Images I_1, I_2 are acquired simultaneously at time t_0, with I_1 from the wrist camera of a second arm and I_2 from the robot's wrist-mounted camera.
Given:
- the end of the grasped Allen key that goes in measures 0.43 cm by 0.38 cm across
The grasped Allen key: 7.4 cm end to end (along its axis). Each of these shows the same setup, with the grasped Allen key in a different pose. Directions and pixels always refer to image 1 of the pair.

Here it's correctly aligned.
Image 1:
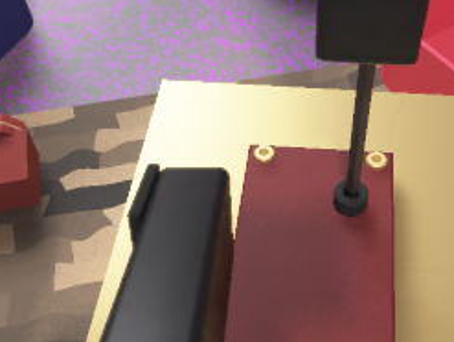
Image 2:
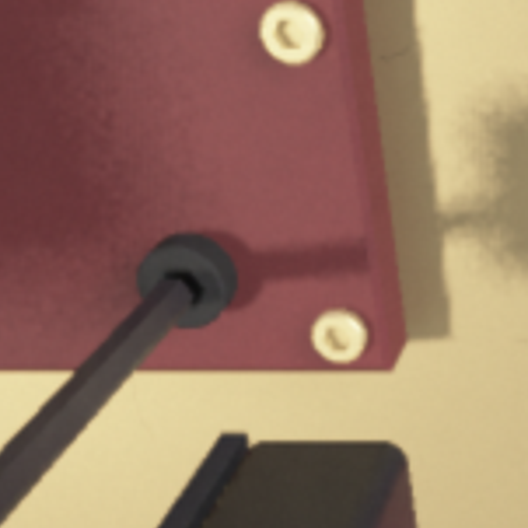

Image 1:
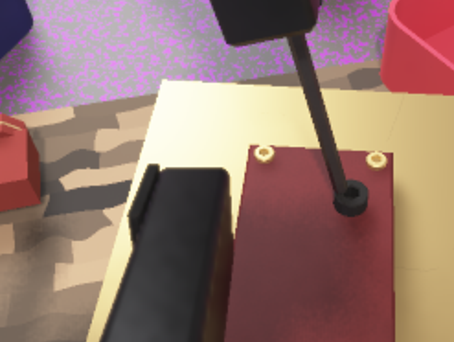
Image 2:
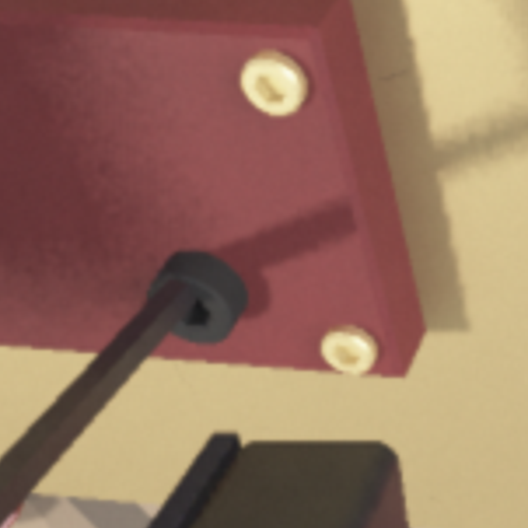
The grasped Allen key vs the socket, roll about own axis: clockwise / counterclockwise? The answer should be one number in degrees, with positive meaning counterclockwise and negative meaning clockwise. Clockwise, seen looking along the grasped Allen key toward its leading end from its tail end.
-16
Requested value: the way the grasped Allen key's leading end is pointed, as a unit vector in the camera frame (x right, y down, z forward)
[0.28, 0.68, 0.68]
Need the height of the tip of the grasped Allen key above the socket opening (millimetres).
0.7 mm

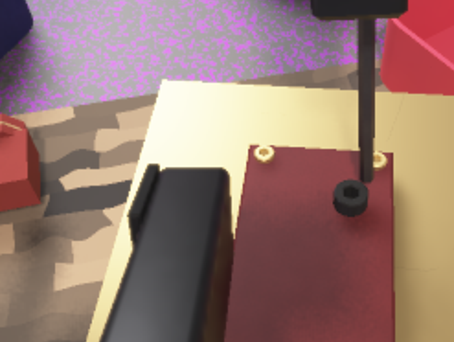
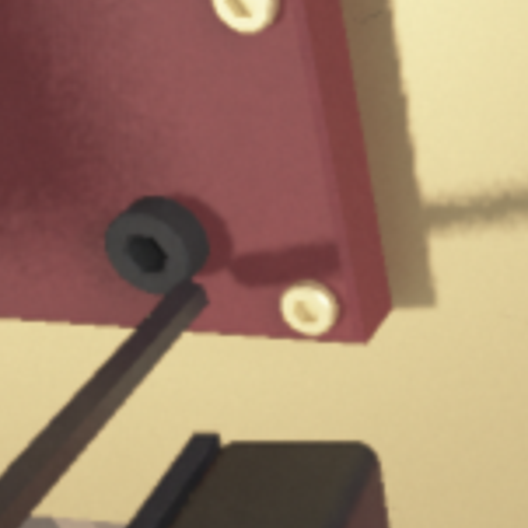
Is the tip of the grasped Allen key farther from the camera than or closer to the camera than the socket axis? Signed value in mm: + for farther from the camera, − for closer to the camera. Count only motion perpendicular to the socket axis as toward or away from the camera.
5.0
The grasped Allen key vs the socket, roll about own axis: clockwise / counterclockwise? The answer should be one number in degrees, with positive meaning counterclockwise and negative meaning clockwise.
-23
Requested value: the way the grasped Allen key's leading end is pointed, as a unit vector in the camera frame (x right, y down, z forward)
[0.10, 0.70, 0.71]
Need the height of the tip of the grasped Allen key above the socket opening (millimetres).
0.5 mm

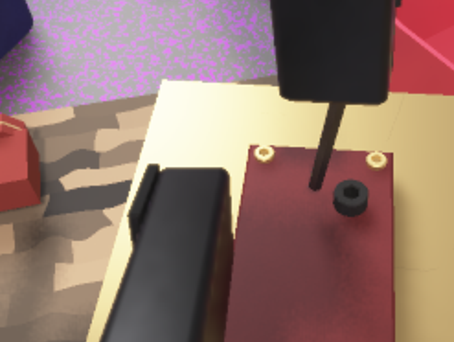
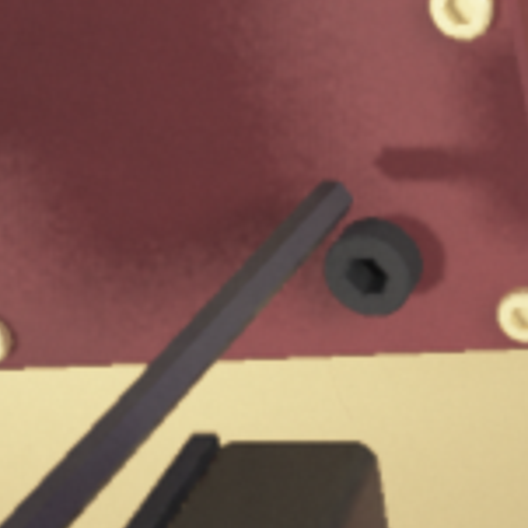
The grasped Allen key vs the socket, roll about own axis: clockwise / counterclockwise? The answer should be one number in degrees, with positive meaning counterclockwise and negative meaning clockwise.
-6
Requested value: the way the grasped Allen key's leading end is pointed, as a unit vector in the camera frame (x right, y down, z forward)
[-0.08, 0.41, 0.91]
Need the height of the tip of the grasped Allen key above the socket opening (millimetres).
1.9 mm
